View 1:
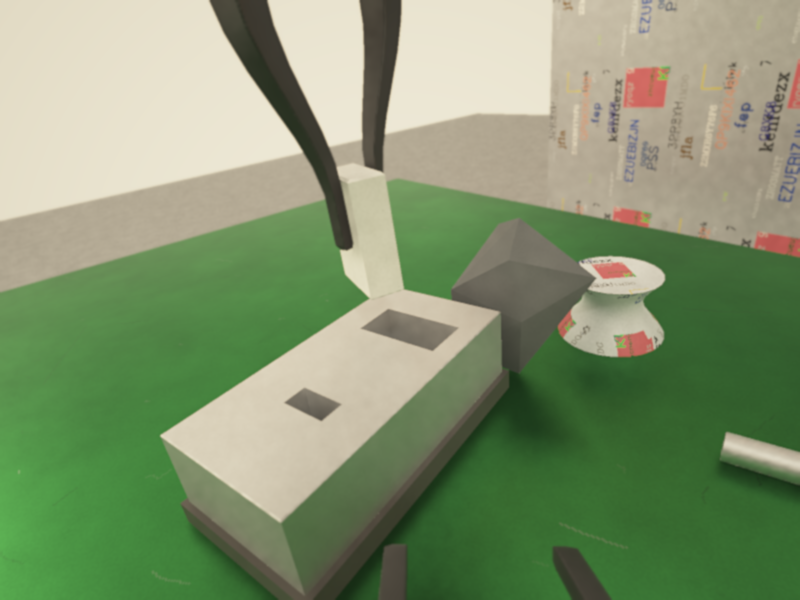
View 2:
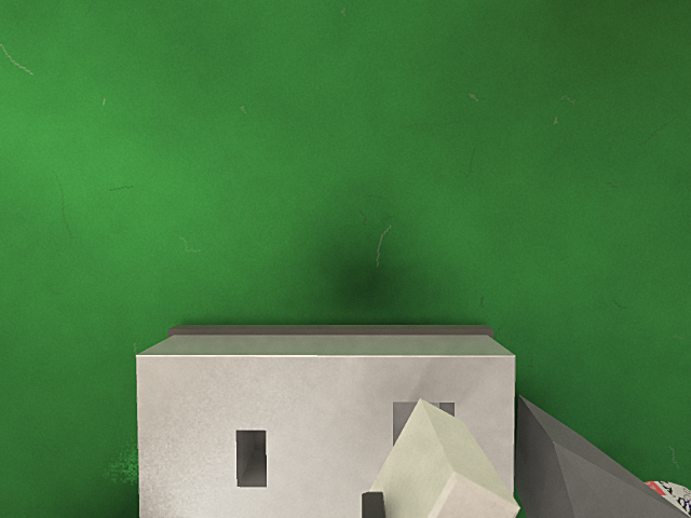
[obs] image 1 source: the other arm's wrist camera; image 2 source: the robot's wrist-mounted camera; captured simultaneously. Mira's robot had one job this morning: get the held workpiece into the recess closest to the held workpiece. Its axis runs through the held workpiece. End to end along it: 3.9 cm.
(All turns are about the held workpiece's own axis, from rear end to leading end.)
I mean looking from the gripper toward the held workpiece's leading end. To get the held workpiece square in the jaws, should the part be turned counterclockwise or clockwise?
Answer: counterclockwise
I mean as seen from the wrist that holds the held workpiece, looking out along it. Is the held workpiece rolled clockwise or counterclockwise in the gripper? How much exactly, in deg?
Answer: clockwise, 29°
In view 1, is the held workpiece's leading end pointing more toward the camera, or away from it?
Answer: away
